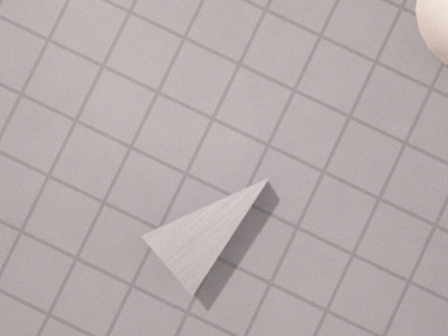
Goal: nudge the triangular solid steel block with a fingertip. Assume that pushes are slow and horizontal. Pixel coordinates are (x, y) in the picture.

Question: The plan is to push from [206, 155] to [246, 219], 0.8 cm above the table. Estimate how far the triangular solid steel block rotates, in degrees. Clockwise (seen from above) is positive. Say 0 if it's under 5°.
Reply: 33

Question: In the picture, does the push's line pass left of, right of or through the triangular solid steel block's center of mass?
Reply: Right of it

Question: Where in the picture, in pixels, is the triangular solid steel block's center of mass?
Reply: [202, 234]
